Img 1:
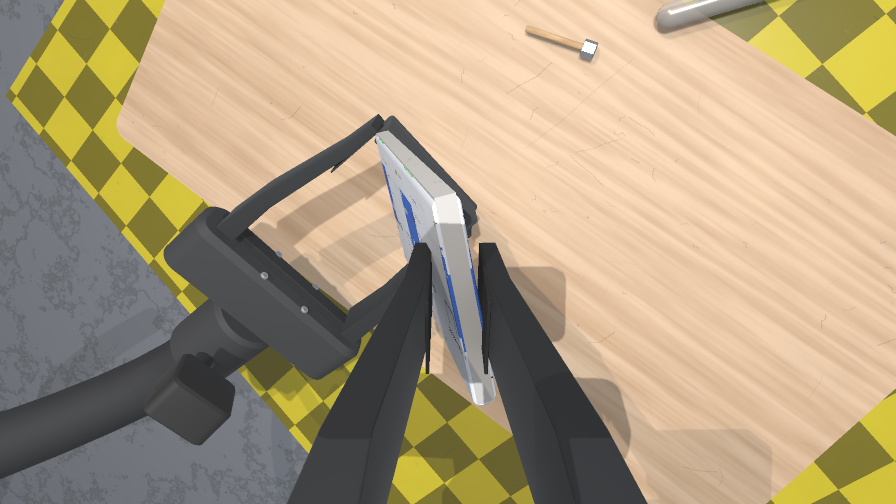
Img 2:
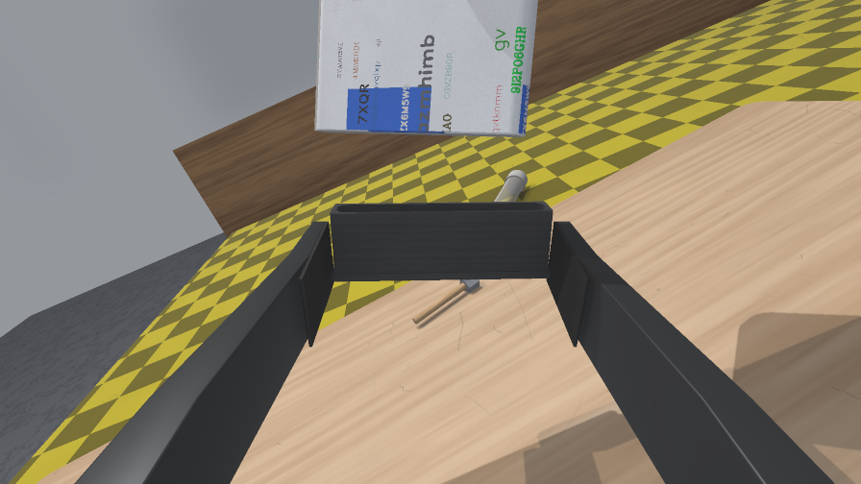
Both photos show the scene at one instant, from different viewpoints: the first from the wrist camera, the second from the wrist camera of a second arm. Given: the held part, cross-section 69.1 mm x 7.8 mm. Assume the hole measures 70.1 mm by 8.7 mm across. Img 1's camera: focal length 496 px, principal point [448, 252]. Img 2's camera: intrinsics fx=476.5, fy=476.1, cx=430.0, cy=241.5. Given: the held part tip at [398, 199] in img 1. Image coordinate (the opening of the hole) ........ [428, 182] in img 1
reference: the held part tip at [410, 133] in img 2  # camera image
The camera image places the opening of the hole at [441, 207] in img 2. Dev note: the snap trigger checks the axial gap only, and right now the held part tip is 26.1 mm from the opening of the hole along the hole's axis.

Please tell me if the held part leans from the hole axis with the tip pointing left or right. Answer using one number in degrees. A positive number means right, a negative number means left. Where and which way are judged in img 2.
-4

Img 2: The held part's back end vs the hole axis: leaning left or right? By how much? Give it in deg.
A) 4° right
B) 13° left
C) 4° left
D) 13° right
A

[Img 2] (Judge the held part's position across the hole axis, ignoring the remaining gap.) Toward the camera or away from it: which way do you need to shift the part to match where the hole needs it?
Away

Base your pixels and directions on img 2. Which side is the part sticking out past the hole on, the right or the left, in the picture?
left

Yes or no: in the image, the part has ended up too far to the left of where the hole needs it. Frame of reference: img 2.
Yes

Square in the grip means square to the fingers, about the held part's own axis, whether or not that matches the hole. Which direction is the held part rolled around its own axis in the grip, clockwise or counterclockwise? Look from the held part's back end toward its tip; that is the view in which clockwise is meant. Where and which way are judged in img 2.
Counterclockwise

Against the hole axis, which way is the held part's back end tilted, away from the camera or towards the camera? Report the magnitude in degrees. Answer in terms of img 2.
Away, 13°

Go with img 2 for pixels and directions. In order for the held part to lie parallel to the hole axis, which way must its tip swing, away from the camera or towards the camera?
Away

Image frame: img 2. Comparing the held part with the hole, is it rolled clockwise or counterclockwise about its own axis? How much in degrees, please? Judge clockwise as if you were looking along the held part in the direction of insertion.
Clockwise, 31°

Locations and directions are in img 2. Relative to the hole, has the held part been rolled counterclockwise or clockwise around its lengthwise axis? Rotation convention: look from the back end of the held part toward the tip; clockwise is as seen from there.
Clockwise
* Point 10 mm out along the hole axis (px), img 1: [428, 188]
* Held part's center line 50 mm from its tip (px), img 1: [417, 230]
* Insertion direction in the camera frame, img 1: [-0.03, -0.45, 0.89]
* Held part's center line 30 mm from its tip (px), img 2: [416, 26]
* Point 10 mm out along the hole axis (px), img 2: [441, 178]
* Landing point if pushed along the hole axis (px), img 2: [411, 217]
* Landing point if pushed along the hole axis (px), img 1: [401, 183]
